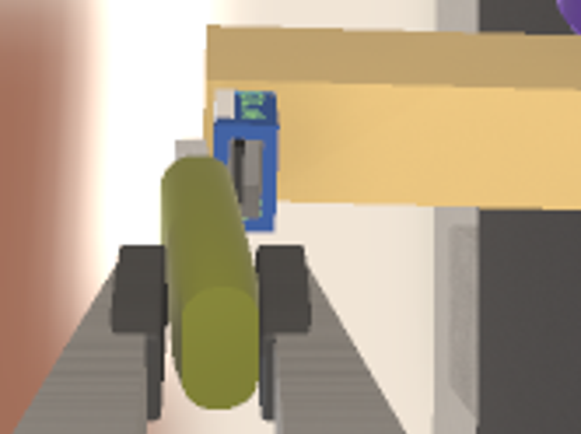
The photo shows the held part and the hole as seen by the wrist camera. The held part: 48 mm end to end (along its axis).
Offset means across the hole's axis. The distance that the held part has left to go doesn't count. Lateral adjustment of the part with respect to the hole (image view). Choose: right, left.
Right
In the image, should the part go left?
No
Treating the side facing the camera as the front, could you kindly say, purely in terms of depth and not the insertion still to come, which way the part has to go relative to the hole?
Toward the back
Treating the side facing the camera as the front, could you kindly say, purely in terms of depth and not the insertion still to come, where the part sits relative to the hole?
In front of it
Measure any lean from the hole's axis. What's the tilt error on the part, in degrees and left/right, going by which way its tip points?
5° left
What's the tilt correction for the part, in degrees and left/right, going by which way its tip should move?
5° right
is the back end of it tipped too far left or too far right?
right
